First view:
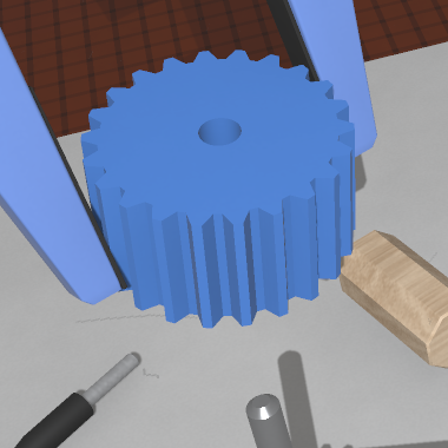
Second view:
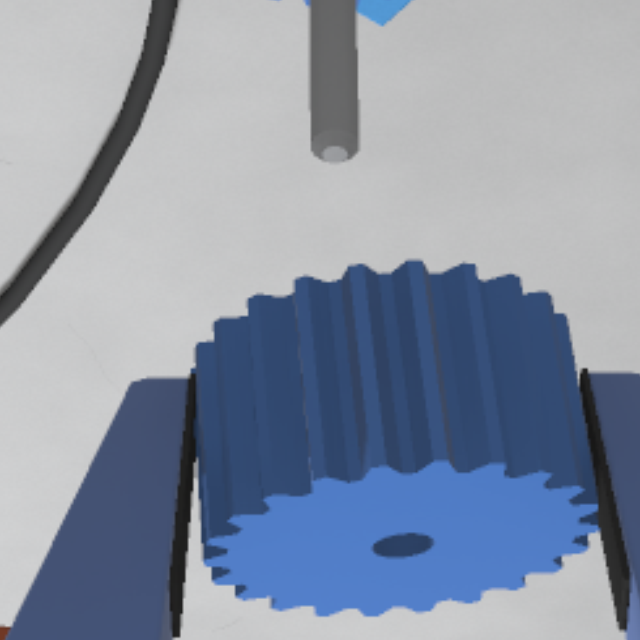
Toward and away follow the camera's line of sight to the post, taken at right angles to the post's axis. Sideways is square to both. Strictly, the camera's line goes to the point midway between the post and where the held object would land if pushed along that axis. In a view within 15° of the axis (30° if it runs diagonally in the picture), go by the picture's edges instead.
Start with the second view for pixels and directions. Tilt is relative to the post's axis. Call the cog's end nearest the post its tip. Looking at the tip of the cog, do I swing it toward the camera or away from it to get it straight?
Away
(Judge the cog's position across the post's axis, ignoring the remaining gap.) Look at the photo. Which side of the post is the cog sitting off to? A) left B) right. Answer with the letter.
B
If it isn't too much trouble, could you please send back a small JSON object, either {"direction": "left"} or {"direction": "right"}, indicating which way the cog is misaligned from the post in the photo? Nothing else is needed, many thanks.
{"direction": "right"}
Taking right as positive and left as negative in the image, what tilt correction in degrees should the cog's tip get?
4°
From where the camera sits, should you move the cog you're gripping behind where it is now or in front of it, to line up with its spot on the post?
Behind
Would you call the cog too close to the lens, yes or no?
Yes
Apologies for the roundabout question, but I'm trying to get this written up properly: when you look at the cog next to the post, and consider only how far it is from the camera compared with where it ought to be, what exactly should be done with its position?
Move it farther from the camera
